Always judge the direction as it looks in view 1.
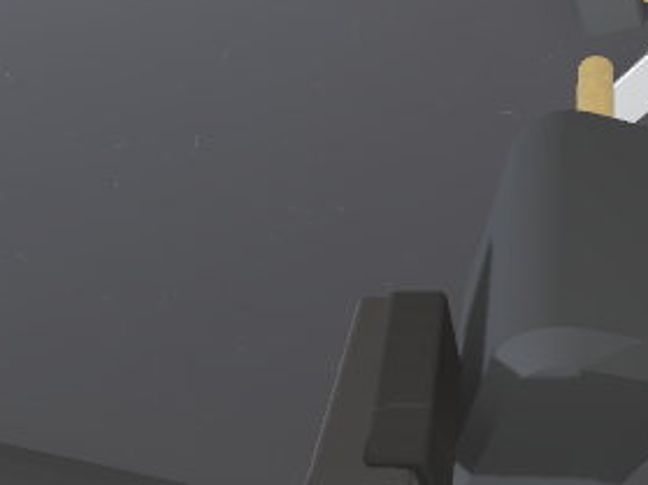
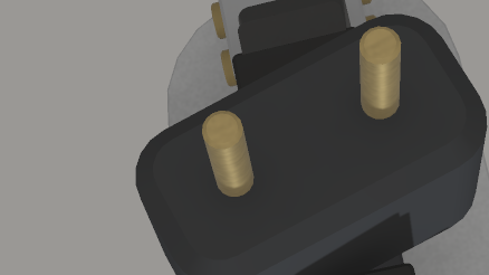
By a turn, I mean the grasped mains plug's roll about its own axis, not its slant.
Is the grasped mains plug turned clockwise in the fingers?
Yes

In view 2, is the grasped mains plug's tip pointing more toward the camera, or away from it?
Toward

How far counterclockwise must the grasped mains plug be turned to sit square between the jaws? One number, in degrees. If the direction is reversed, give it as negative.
17
